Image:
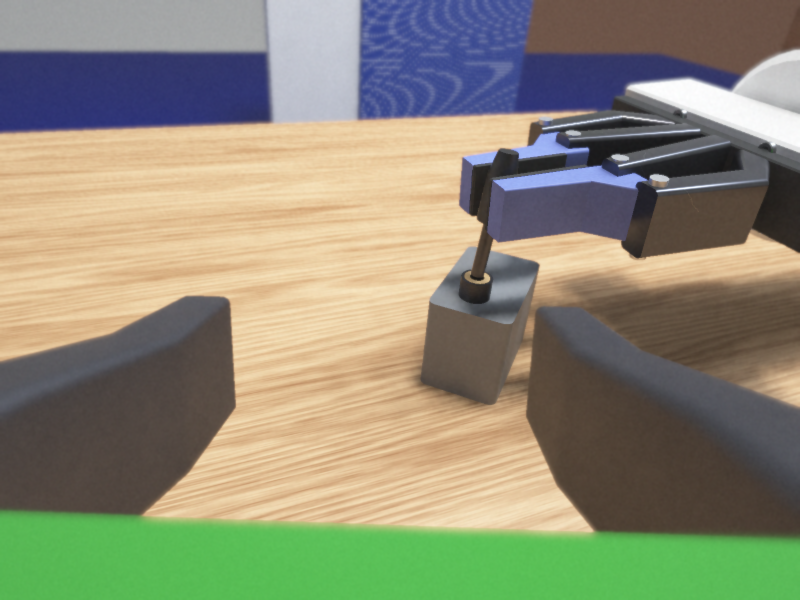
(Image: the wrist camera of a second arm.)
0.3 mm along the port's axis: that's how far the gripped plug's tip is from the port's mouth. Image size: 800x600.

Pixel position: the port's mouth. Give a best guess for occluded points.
(477, 277)
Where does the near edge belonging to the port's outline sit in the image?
(476, 280)
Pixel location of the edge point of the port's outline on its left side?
(469, 276)
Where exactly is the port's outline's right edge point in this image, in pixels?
(484, 278)
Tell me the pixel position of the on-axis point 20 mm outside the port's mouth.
(487, 215)
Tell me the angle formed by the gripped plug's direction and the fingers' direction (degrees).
81°
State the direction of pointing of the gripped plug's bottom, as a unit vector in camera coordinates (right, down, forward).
[-0.15, 0.85, 0.51]
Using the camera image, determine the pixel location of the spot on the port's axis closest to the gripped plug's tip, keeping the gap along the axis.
(477, 276)
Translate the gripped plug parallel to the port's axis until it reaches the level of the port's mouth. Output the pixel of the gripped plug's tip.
(476, 277)
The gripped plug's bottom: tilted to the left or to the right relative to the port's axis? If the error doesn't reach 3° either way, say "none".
left
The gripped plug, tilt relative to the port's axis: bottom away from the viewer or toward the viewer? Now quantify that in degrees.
toward, 3°
